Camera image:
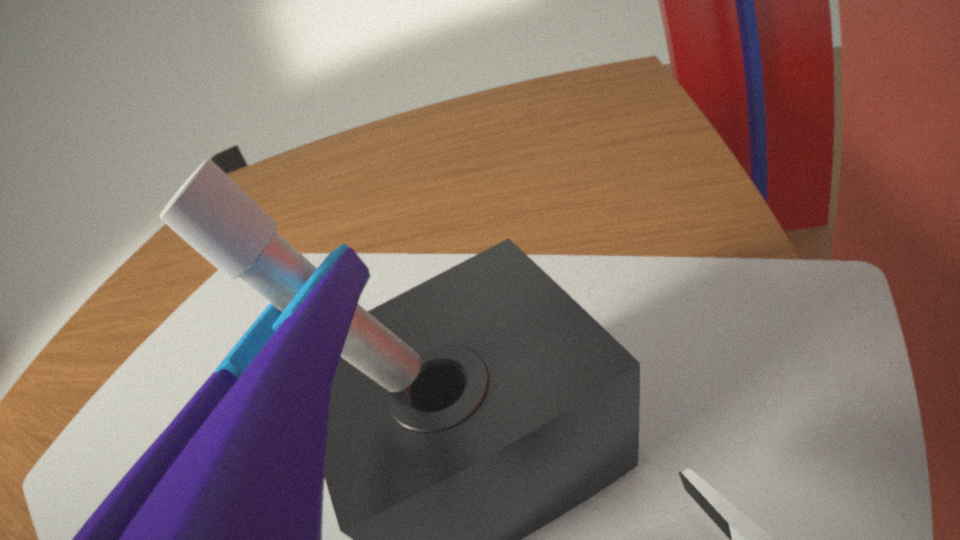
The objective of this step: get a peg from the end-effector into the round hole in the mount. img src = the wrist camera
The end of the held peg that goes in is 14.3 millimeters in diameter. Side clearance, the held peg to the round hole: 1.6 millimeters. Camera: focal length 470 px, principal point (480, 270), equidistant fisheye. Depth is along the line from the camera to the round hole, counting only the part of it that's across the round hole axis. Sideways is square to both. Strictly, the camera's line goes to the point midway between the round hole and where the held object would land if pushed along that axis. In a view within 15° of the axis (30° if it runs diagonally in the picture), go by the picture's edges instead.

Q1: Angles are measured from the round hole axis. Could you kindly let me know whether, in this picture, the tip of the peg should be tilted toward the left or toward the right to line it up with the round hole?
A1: The tip should be tilted toward the left.
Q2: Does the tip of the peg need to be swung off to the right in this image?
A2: No.
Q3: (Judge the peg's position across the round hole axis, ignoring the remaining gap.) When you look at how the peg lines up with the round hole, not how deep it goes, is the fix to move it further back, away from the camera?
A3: No
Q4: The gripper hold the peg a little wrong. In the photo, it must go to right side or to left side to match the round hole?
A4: Right side
